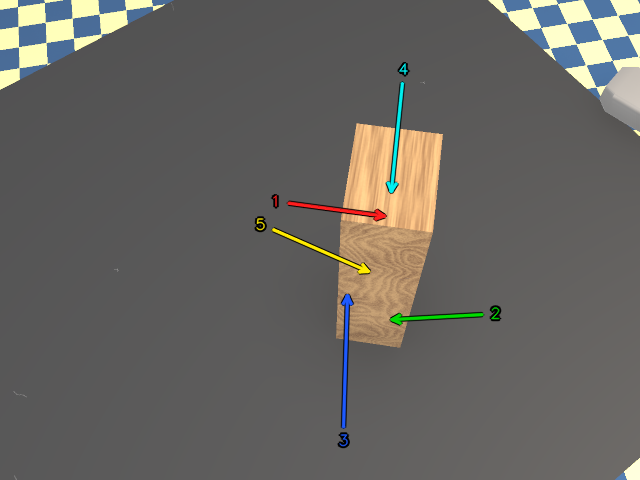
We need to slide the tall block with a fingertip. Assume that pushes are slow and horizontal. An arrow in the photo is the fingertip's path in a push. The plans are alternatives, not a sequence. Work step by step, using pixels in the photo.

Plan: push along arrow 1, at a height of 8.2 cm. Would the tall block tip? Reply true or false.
Center of mass: (381, 251)
Path: (289, 203) to (384, 216)
The push is 8.2 cm up, and the edge of the base is 1.4 cm past the center of mass.
Tipping takes table friction over about 0.2, and most tables have more.
Answer: true

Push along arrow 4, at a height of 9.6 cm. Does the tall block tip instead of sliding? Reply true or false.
Center of mass: (381, 251)
Path: (402, 83) to (391, 191)
The push is 9.6 cm up, and the edge of the base is 1.8 cm past the center of mass.
Tipping takes table friction over about 0.2, and most tables have more.
Answer: true
